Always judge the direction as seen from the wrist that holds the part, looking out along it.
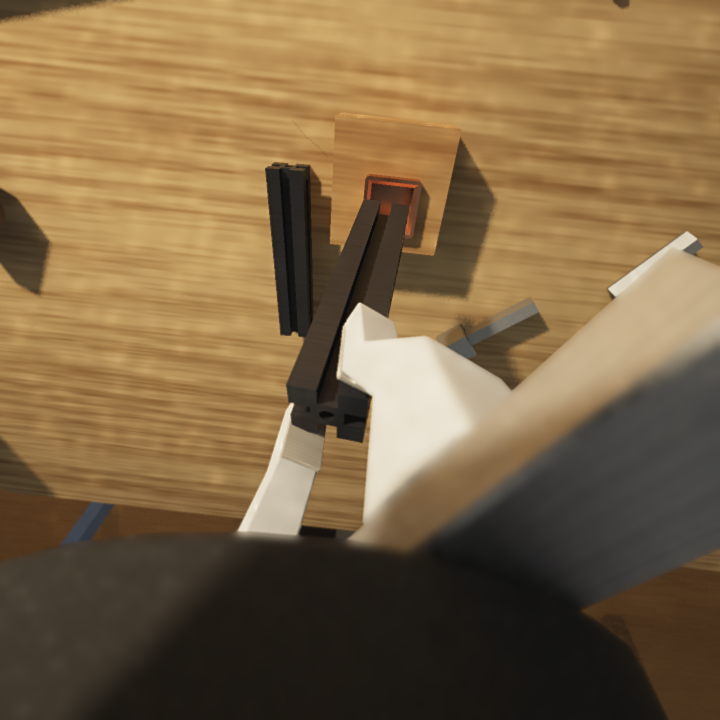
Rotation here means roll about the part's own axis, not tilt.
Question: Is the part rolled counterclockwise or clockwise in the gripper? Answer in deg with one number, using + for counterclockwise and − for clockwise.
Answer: 26.4

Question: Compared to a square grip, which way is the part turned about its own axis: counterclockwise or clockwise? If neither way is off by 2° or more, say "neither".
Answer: Counterclockwise

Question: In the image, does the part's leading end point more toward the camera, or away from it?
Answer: Away
